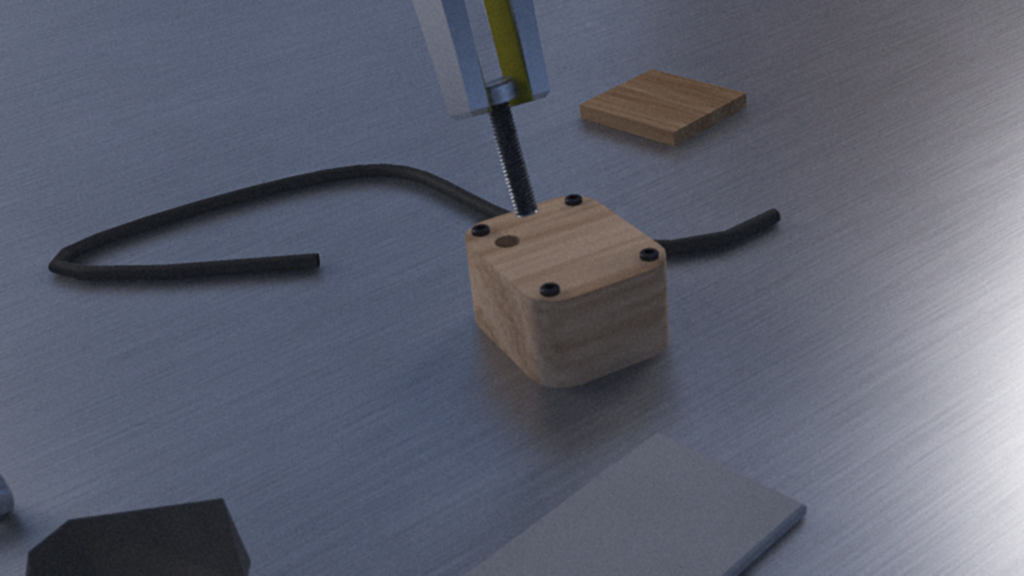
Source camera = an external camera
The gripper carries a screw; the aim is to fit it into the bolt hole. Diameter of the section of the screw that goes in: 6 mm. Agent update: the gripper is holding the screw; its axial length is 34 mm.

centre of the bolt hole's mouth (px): (507, 241)
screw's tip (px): (527, 213)
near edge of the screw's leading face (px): (527, 216)
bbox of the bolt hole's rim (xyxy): [494, 235, 520, 247]
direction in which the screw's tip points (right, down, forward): [0.26, 0.92, 0.31]
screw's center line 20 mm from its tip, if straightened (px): (520, 139)
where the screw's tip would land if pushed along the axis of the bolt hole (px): (531, 256)

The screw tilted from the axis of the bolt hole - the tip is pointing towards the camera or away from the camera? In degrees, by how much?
11.9° towards

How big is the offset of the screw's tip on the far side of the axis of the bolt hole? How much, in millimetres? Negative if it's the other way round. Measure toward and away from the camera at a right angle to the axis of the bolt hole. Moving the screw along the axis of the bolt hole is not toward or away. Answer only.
-9.4

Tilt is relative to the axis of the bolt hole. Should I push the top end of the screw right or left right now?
Right

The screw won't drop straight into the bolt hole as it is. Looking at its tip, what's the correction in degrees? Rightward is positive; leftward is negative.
-9.2°
